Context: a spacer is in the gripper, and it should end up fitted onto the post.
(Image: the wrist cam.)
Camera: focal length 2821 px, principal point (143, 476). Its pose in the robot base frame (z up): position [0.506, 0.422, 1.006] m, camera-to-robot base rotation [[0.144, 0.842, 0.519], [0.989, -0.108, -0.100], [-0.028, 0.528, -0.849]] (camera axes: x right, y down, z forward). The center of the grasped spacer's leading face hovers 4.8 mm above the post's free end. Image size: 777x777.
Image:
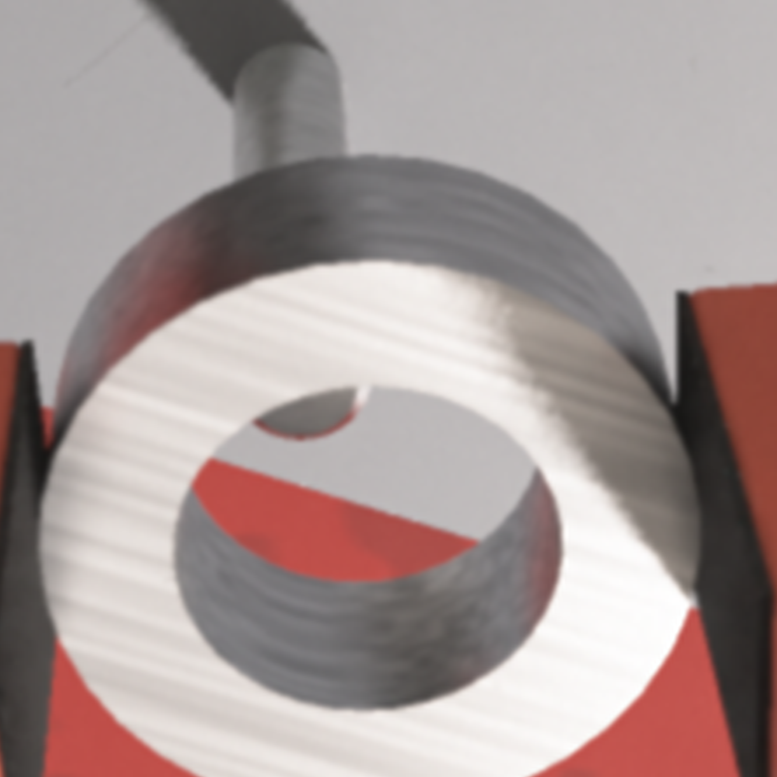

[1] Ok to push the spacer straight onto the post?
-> Yes. It's lined up and straight, so push it straight on.
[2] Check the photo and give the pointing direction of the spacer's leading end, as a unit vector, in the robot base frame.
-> [0.00, 0.01, -1.00]
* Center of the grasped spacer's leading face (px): (360, 430)
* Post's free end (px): (301, 387)
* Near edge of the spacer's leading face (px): (346, 152)
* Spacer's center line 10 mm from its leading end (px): (366, 535)
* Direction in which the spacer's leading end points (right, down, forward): [0.03, -0.53, 0.85]
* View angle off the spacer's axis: 31°
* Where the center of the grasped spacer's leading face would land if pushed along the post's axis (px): (357, 384)
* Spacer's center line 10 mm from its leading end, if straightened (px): (367, 535)
